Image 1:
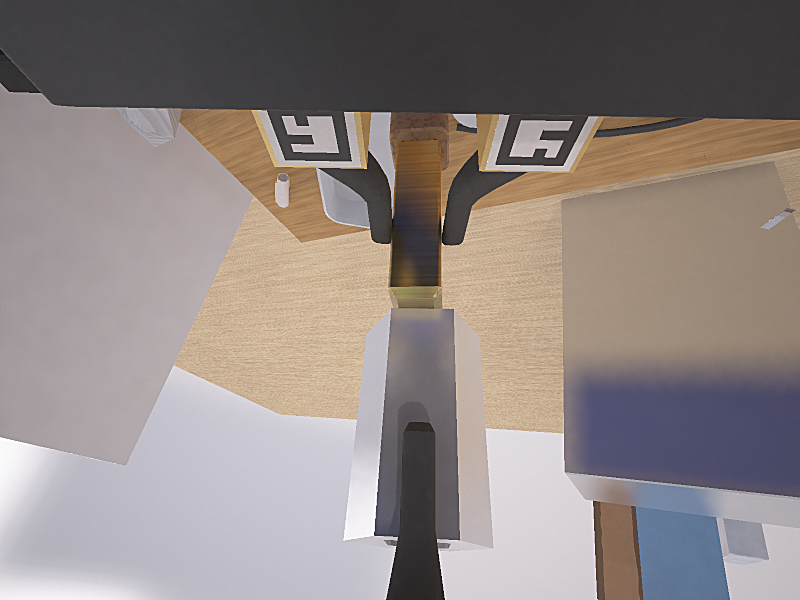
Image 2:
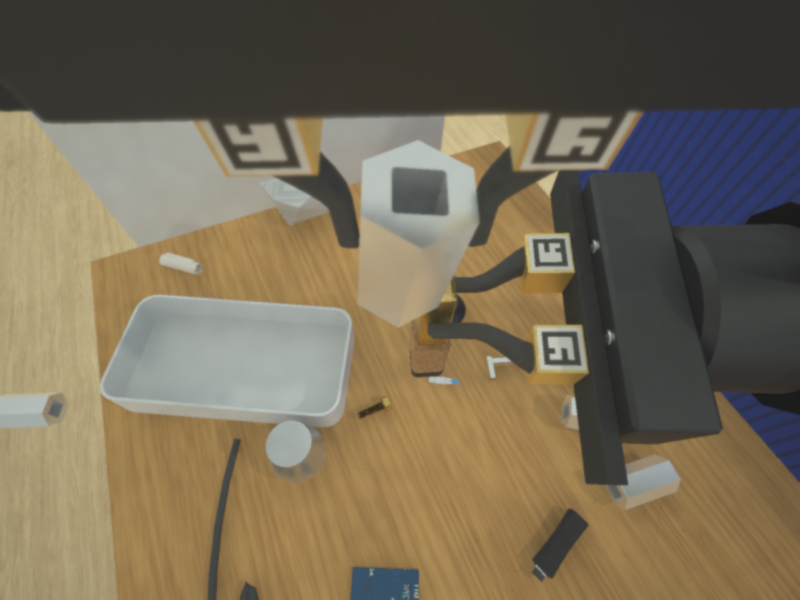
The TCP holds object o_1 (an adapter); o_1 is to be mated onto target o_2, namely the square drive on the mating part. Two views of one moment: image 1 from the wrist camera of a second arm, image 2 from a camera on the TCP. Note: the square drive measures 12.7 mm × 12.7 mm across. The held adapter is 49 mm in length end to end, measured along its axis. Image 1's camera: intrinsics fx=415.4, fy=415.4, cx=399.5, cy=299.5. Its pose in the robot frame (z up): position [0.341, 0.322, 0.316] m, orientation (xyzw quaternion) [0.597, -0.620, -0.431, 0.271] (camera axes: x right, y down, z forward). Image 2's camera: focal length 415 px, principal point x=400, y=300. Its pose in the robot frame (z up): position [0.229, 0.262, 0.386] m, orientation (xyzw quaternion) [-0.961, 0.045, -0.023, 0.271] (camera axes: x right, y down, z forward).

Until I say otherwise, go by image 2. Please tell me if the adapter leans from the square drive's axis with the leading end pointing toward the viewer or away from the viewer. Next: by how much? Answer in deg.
Toward, 1 degree

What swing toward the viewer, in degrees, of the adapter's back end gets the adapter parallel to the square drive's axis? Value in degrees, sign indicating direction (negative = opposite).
1

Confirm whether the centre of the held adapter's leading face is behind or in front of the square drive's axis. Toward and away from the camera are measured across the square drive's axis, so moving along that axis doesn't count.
In front

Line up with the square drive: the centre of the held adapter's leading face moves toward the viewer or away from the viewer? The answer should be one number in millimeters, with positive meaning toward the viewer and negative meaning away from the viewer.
-2.4

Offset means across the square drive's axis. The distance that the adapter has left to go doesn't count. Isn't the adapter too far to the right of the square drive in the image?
No

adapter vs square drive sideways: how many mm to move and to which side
13.4 mm, right

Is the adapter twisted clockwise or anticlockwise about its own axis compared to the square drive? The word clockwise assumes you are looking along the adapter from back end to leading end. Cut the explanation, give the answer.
Clockwise

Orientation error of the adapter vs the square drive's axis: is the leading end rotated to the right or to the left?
Left
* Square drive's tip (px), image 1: x=416, y=306
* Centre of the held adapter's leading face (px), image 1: x=422, y=334
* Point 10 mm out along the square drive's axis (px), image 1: x=415, y=344
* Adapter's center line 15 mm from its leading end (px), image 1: x=421, y=386
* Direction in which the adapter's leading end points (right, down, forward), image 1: [0.05, -0.82, 0.57]
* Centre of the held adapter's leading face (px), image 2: x=397, y=285
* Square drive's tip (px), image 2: x=437, y=282
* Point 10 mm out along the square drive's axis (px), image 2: x=439, y=269
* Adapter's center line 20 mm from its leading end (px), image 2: x=404, y=255
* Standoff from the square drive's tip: 1.8 mm
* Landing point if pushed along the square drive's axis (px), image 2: x=398, y=287
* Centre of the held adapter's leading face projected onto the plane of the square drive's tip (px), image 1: x=422, y=328

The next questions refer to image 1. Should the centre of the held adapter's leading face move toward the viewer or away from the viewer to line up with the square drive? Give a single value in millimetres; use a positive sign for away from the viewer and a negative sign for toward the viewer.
-13.5

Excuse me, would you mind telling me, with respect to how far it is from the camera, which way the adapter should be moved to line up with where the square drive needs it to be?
Nearer the camera
